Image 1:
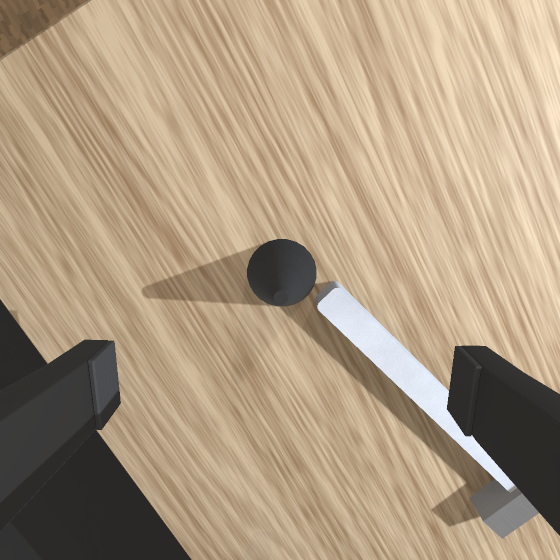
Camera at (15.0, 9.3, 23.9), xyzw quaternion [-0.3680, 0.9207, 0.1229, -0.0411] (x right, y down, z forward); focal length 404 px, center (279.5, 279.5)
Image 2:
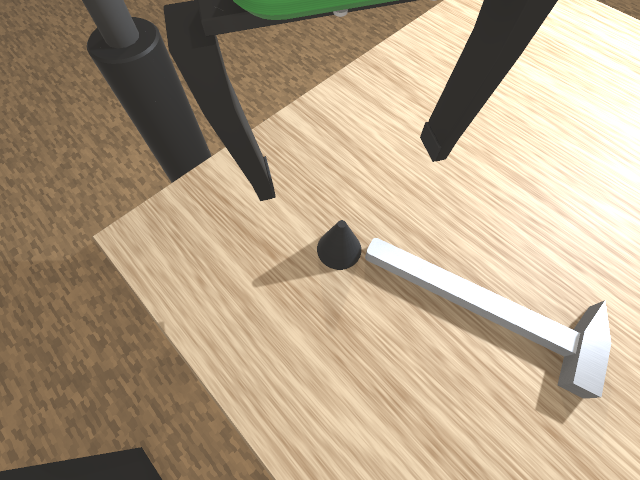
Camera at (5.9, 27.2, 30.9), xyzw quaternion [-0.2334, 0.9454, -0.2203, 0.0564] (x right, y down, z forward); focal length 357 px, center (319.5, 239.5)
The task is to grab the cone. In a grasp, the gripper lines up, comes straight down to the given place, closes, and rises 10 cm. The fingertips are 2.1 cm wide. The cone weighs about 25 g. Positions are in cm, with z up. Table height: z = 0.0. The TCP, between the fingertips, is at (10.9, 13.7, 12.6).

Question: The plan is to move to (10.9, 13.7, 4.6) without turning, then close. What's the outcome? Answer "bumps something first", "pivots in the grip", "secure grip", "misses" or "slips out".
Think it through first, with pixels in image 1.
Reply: Open fingertips: (182, 295) and (387, 298)
Their height above the table: 4.6 cm
Way in: clear.
The fingers overlap it by 0.3 cm from their tips.
Width at the pads: 0.9 cm
Once gripped, the pads press on it about 20° from head-on.
Weight: about 25 g
Center of mass: (281, 279), 0.0 cm horizontally from the middle of where it's gripped
The pads can hold that.
Answer: secure grip
